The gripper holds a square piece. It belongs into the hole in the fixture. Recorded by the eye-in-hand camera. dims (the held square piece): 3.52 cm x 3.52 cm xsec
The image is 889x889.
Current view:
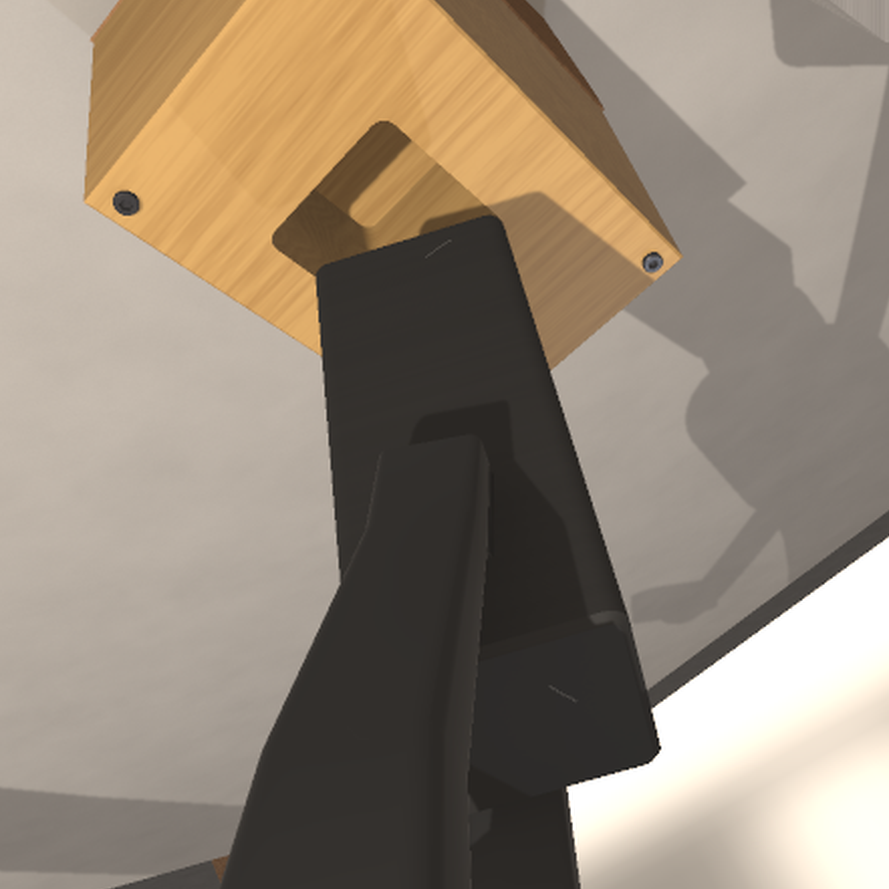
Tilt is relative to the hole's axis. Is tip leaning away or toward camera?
away
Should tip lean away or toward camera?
toward
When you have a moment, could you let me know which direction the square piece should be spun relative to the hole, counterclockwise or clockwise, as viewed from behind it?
Counterclockwise
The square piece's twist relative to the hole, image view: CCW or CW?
CW
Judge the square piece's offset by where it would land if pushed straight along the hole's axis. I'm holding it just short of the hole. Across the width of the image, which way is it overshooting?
To the right.
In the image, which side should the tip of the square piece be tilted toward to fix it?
Left
